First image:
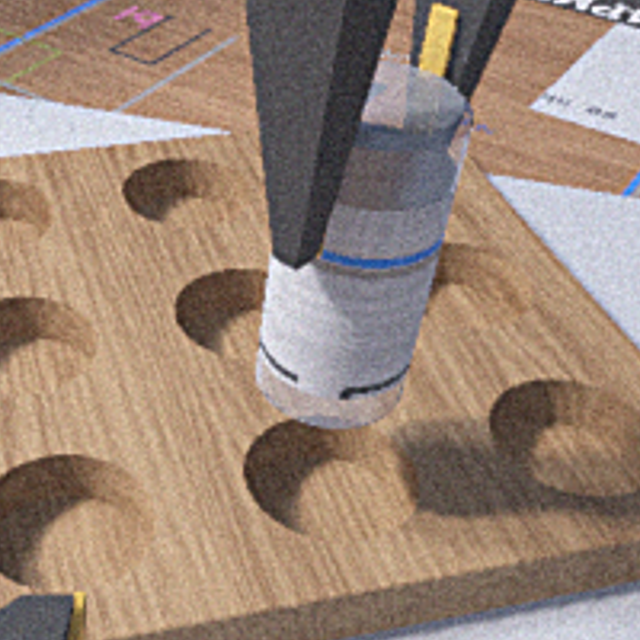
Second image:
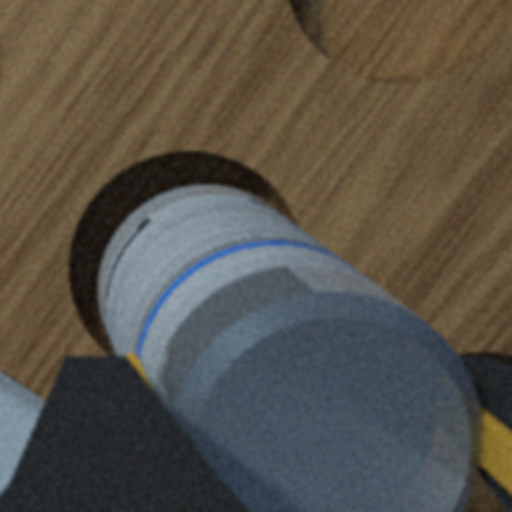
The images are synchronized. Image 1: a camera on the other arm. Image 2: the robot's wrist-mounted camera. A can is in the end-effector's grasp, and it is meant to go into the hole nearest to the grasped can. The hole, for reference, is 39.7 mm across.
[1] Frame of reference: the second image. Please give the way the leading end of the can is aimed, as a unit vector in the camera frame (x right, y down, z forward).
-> [0.00, -0.15, 0.99]
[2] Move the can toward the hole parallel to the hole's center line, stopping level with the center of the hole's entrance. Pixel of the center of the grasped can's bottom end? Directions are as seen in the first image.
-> (311, 473)
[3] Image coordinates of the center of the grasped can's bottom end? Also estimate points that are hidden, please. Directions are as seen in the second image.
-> (200, 285)
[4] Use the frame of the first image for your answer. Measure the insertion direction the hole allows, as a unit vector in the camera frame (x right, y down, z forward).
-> [-0.01, 0.72, 0.69]
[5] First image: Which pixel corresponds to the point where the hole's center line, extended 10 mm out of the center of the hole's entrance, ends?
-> (337, 443)
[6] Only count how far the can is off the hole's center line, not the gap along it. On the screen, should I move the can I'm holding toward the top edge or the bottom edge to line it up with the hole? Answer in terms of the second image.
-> bottom
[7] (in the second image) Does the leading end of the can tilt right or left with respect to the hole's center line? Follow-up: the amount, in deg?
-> left, 0.3 deg
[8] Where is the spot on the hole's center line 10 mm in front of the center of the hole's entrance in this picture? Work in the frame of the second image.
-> (197, 281)
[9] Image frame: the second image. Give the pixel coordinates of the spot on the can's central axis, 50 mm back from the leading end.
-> (290, 399)
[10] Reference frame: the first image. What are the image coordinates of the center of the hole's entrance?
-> (330, 474)
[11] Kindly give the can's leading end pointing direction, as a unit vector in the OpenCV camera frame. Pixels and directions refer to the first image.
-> [-0.02, 0.72, 0.69]
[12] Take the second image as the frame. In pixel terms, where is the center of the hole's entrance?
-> (186, 267)
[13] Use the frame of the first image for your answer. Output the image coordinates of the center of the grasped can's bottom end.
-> (327, 385)
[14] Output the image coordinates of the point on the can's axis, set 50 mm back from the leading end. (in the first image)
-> (369, 174)
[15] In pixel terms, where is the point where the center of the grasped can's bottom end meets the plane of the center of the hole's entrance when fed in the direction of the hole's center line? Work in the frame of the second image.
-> (170, 246)
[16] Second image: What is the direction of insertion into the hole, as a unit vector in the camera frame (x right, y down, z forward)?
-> [0.00, -0.14, 0.99]
